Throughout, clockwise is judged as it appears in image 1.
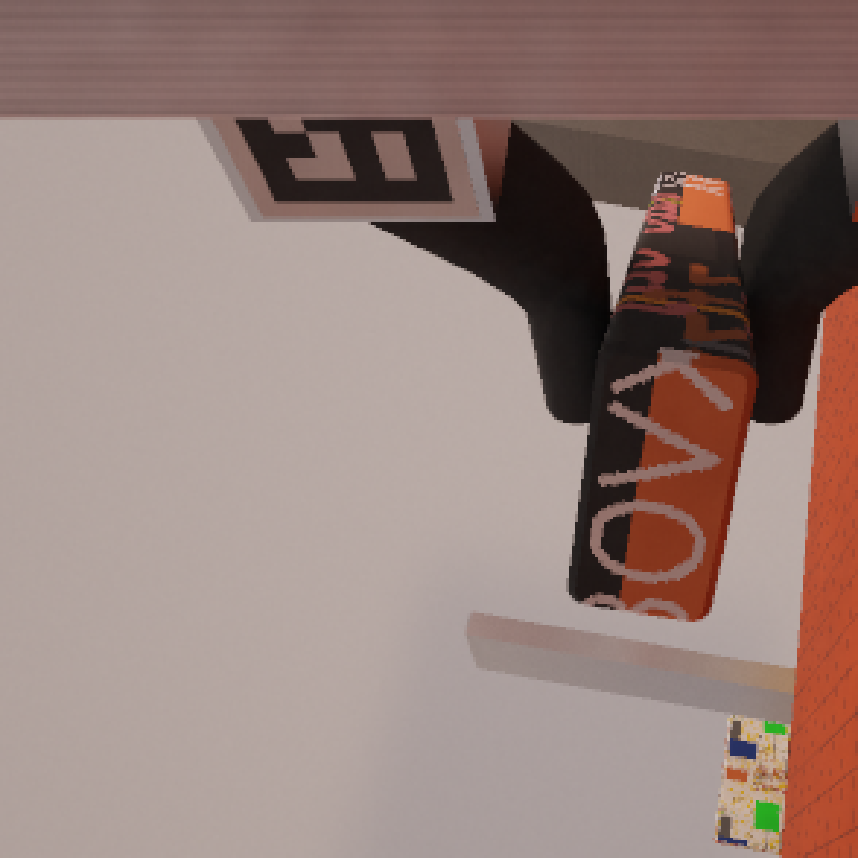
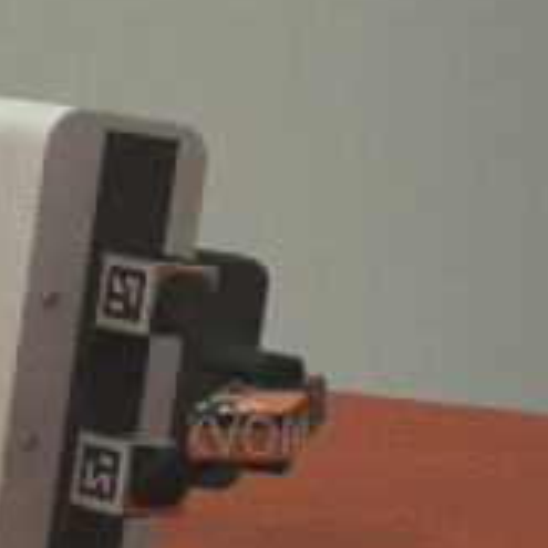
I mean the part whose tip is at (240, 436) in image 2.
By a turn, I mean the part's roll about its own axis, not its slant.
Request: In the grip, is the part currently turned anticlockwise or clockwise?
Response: Clockwise
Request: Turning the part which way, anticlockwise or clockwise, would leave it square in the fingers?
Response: Anticlockwise
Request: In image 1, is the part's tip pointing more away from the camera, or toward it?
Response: Away
